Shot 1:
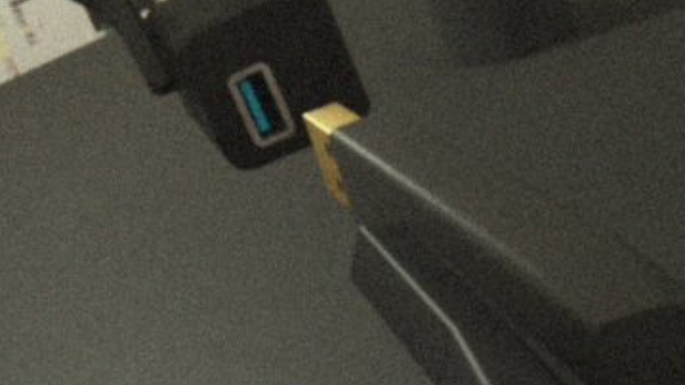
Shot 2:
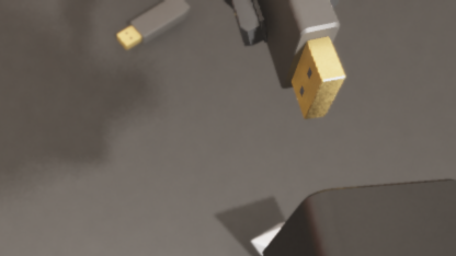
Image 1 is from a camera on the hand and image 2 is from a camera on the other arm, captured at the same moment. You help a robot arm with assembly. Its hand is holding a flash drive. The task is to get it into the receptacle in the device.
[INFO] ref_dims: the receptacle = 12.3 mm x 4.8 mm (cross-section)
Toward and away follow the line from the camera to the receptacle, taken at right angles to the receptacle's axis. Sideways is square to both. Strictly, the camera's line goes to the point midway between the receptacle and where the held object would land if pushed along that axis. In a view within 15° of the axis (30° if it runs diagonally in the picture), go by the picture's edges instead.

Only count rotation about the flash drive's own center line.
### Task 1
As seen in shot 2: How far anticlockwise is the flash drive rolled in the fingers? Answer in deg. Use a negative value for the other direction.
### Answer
-20.0
